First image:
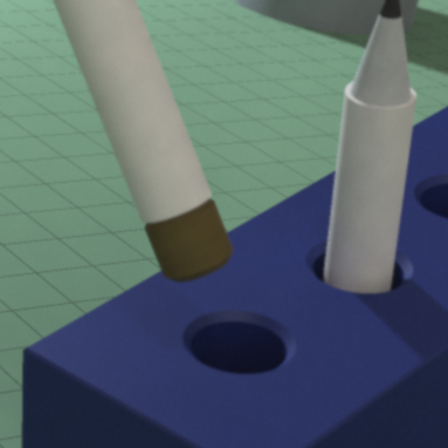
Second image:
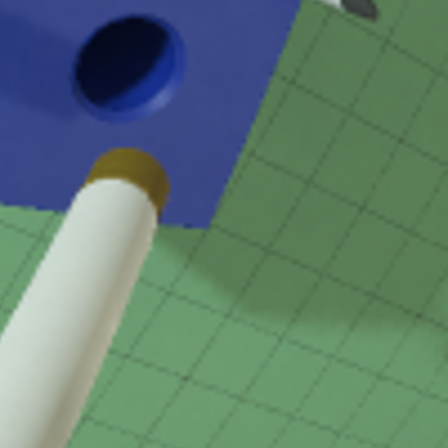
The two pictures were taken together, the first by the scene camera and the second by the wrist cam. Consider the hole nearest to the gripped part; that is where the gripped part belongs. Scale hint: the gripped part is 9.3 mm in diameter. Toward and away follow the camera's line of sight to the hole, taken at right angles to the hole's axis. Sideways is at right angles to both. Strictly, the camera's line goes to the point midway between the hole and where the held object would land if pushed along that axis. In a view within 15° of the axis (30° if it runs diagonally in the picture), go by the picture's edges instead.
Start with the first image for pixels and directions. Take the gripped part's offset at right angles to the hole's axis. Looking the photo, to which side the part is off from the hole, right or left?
Left
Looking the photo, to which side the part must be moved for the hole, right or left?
Right
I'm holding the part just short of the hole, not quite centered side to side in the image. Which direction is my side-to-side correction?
Rightward.
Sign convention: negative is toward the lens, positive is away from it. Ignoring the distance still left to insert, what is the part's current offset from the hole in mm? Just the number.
-5.0
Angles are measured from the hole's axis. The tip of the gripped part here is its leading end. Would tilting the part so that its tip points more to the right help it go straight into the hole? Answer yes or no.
no
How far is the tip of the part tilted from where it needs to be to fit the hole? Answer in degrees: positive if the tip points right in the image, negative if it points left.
+25.0°
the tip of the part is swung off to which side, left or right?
right
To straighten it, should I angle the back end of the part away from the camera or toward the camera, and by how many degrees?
Toward the camera, 15.6 degrees
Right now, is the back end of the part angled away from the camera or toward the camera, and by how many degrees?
Away from the camera, 15.6 degrees
